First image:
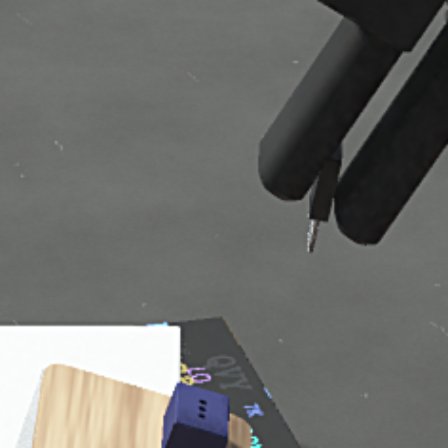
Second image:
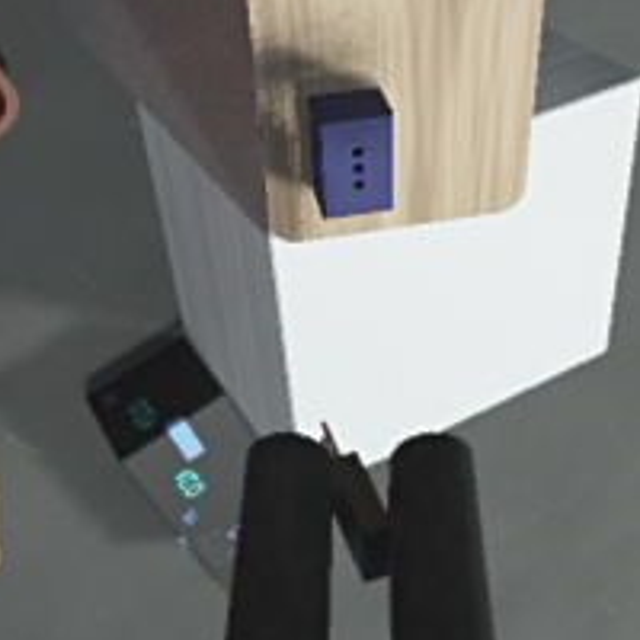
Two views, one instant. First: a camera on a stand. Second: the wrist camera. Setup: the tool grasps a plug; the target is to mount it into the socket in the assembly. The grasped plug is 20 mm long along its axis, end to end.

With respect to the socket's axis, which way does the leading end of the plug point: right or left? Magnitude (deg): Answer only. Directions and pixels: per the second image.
Left, 6.9 deg

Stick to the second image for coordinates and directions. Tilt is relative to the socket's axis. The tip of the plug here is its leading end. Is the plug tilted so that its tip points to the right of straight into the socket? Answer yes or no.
no

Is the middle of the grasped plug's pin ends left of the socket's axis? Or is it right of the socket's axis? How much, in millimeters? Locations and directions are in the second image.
Left, 15.9 mm

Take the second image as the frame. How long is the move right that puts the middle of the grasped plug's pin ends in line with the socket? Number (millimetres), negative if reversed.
15.9

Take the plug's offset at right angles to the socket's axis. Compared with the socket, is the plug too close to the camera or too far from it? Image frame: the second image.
Too far

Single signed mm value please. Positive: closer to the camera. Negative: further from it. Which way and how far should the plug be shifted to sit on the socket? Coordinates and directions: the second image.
18.8
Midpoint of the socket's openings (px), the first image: (203, 408)
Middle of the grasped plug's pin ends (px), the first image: (310, 245)
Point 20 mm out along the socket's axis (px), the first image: (238, 315)
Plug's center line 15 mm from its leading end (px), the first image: (327, 172)
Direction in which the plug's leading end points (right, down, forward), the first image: [-0.22, 0.88, 0.42]
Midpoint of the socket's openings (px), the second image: (358, 168)
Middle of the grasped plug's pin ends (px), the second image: (323, 437)
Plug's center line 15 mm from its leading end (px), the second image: (365, 526)
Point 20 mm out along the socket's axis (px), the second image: (395, 250)
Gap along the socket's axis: 26.8 mm
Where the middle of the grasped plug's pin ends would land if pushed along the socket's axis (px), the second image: (288, 309)
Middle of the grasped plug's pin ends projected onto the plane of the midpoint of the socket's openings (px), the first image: (262, 367)
